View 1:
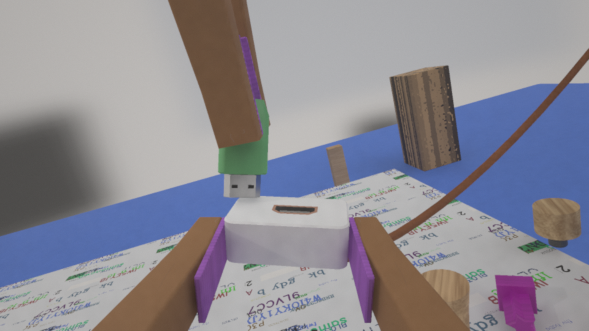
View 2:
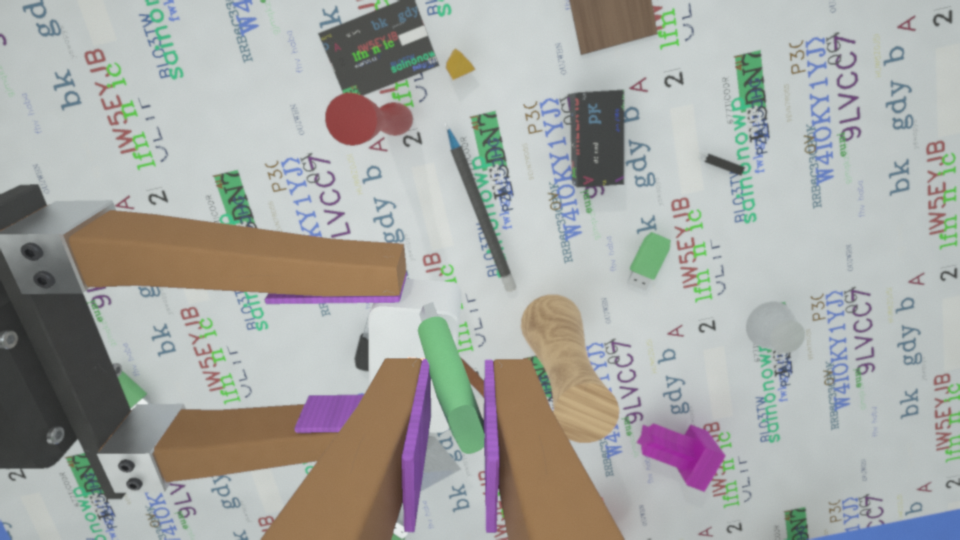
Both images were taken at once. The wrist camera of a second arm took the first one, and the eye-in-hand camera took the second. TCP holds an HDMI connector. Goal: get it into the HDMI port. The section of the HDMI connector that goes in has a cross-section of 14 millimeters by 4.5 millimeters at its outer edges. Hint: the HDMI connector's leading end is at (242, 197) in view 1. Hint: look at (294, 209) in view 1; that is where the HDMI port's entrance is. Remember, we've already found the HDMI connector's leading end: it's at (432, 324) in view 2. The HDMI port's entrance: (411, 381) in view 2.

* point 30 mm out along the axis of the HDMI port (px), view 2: (395, 465)
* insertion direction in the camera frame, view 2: [0.00, -0.46, 0.89]
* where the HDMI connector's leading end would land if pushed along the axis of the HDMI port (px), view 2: (433, 320)

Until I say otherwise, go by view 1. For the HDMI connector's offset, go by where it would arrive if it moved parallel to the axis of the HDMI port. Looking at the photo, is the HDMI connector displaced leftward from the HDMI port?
Yes

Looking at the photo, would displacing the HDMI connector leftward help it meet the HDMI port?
No

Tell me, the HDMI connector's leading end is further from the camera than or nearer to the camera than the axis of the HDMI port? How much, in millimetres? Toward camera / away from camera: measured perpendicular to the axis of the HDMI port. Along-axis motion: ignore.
further, 9 mm

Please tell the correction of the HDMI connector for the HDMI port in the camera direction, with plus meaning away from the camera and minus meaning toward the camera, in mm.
-9 mm
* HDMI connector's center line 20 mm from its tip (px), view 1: (243, 145)

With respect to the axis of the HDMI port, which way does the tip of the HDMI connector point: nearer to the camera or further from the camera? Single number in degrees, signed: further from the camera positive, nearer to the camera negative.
-16

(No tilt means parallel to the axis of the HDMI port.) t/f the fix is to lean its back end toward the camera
true
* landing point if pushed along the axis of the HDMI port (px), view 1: (242, 201)
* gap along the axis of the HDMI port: 2 mm

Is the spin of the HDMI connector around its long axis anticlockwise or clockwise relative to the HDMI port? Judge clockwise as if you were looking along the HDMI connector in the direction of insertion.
anticlockwise
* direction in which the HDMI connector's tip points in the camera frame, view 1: [-0.03, 1.00, 0.00]
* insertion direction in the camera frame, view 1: [0.00, 0.96, 0.27]
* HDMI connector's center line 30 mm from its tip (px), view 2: (458, 403)

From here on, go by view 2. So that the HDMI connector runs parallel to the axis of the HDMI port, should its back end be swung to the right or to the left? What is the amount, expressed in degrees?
left, 16°

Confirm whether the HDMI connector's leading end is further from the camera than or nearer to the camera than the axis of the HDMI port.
nearer

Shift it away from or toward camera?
Away
